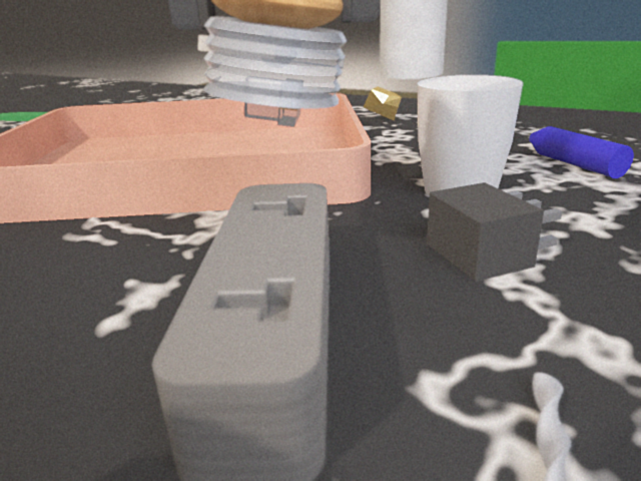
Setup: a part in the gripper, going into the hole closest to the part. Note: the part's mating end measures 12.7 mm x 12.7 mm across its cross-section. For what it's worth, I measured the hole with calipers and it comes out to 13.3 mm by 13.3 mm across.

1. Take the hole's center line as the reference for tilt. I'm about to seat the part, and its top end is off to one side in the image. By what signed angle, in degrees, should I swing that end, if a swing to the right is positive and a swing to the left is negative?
-8.9°
